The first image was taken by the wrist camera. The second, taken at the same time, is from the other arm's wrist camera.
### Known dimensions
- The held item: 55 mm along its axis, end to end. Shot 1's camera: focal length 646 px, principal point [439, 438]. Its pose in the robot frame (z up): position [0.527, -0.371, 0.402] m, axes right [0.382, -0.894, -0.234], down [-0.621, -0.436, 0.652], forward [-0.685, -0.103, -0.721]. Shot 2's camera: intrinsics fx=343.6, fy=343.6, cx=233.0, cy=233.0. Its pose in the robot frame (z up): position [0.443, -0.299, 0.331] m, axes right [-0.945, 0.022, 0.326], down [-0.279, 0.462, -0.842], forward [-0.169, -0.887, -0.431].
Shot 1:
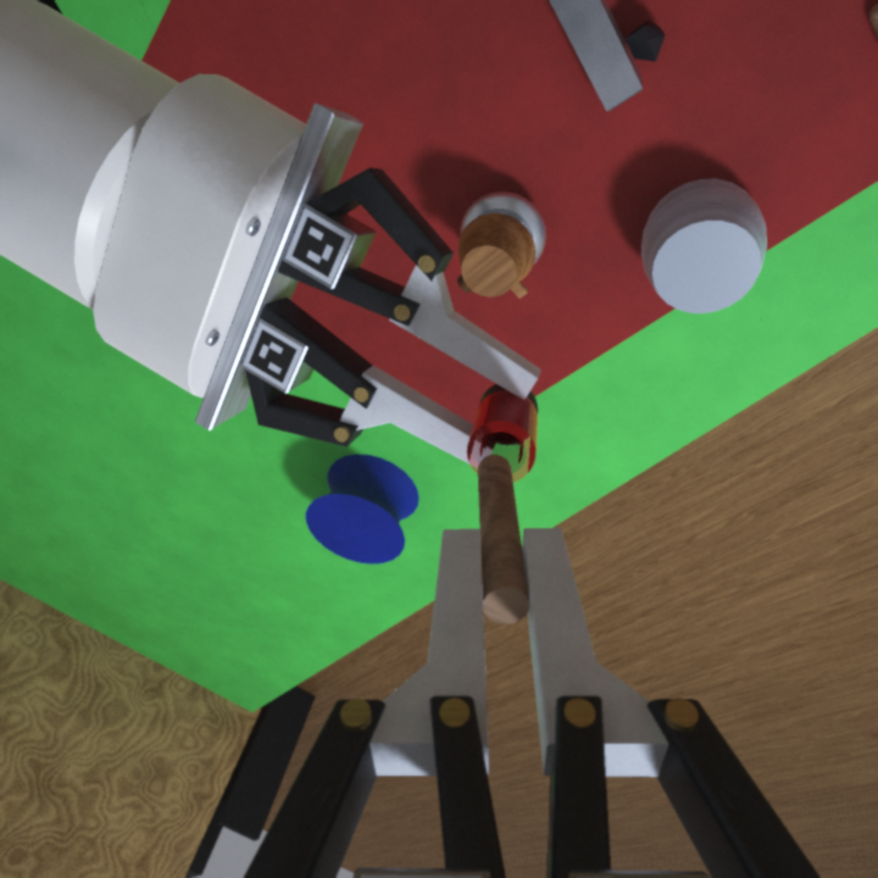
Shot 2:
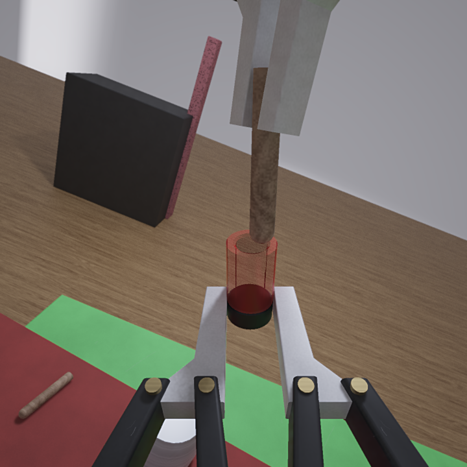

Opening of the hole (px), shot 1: [501, 453]
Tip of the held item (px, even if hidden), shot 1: [493, 463]
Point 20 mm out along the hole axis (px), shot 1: [495, 487]
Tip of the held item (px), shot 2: [261, 242]
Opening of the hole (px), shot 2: [251, 242]
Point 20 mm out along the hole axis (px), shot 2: [253, 190]
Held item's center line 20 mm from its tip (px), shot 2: [263, 187]
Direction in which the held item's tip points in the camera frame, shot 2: [0.00, 0.92, 0.39]
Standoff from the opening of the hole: 0.2 mm
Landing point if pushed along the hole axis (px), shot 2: [261, 242]
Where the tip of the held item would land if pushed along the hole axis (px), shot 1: [493, 462]
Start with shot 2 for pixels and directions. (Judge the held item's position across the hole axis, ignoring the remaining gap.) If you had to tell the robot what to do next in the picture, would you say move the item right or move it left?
I'd say move it left.
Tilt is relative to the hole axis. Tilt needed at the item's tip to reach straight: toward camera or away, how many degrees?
Away, 8°
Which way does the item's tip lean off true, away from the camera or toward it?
Toward
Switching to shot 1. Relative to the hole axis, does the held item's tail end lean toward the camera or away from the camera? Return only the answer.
Away
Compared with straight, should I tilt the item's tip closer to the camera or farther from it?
Farther from the camera.
